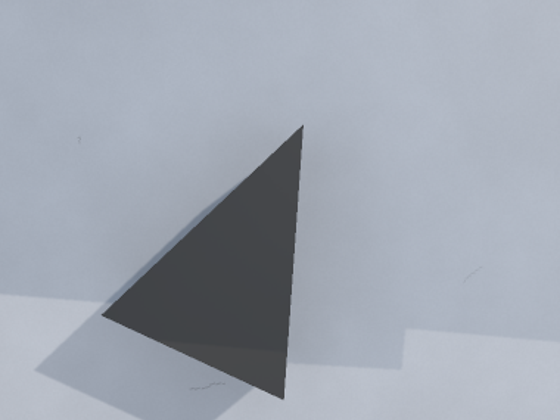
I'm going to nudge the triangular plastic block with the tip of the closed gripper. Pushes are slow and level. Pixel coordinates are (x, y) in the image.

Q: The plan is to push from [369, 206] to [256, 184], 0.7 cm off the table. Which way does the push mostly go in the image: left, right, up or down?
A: left

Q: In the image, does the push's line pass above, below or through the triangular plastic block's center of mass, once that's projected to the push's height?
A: Above it

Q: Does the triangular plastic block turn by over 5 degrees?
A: Yes
